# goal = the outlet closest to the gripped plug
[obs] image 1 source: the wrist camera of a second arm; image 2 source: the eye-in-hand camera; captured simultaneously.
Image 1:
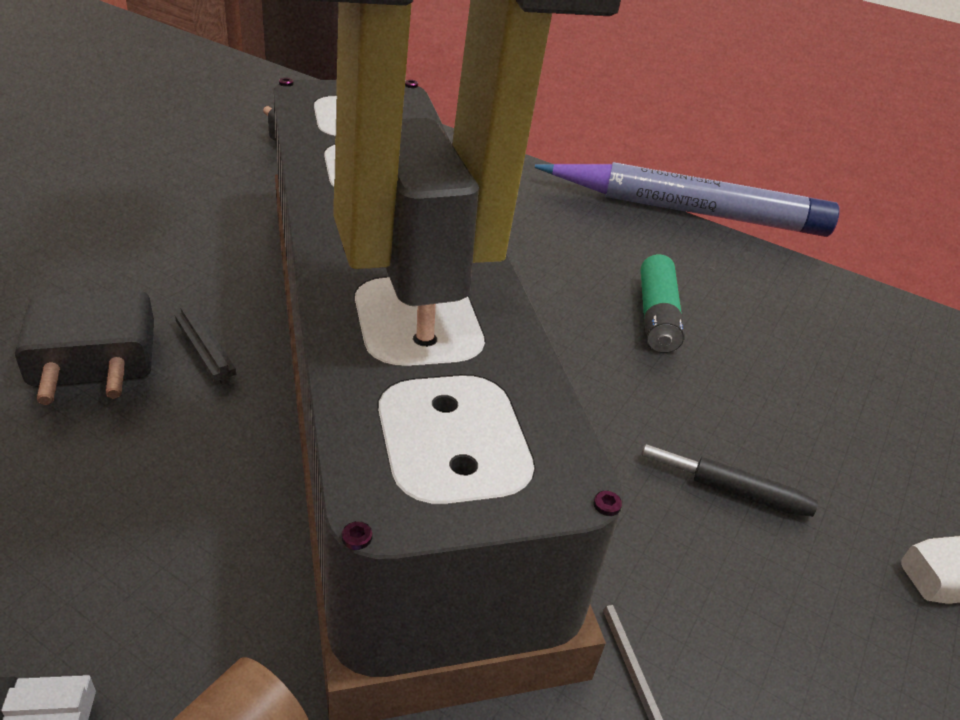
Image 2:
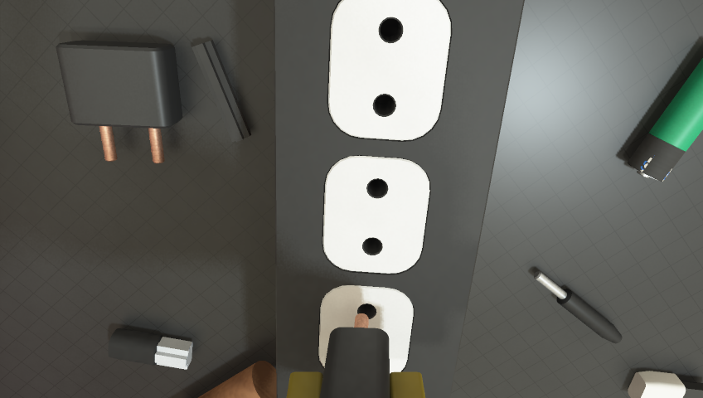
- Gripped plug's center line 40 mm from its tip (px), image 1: (420, 170)
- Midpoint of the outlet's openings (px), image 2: (364, 335)
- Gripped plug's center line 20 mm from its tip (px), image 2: (358, 387)
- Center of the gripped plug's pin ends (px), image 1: (416, 314)
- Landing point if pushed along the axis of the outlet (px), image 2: (361, 338)
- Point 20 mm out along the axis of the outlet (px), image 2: (364, 379)
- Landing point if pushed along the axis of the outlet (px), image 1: (415, 319)
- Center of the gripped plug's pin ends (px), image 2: (361, 341)
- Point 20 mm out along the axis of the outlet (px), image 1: (422, 250)
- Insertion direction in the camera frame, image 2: [0.03, -0.40, 0.92]
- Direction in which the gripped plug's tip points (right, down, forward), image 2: [0.06, -0.40, 0.92]
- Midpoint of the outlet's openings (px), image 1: (418, 316)

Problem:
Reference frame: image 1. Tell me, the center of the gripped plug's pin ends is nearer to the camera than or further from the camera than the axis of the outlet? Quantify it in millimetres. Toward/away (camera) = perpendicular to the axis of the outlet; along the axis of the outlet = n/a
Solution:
Nearer, 2 mm

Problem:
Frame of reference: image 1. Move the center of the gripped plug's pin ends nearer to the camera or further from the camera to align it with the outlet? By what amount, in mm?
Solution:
Further, 2 mm
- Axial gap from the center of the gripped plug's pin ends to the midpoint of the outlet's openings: 2 mm

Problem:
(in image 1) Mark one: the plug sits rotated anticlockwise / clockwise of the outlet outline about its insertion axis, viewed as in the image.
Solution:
anticlockwise

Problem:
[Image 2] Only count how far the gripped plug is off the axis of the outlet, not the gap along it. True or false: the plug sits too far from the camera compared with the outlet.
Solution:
True

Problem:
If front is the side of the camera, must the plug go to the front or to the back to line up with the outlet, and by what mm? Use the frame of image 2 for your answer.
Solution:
To the front, 1 mm.
